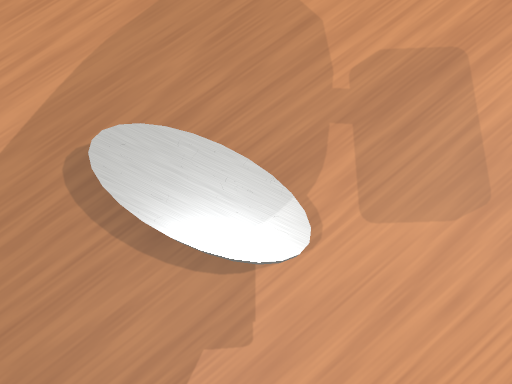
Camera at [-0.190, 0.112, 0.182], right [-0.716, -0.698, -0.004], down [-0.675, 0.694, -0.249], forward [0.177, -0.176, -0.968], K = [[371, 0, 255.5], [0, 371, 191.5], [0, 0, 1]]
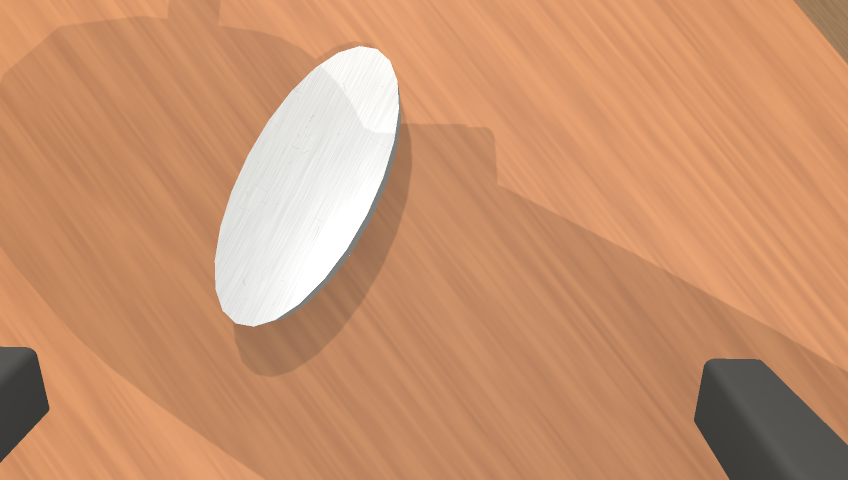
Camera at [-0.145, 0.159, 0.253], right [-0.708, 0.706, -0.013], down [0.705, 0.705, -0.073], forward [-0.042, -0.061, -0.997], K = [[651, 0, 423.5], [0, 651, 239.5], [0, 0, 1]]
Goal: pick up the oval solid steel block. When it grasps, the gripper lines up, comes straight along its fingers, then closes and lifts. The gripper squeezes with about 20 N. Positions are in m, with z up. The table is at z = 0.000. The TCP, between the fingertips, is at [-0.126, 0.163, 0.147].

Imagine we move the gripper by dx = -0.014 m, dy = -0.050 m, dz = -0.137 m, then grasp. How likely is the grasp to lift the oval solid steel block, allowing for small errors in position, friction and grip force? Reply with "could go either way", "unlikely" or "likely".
likely

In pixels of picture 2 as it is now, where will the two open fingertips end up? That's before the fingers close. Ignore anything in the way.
[198, 208] and [477, 212]

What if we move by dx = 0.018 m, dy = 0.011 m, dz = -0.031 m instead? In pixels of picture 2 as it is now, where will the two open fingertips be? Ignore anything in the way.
[104, 457] and [615, 467]

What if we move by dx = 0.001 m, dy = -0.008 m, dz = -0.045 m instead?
[134, 330] and [591, 337]

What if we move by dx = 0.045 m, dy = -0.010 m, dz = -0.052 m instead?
[7, 453] and [445, 461]

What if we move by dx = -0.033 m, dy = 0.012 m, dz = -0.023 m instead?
[274, 288] and [809, 296]

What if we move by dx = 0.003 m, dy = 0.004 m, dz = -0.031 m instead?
[136, 383] and [644, 392]

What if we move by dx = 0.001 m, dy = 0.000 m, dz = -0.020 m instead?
[100, 371] and [650, 381]
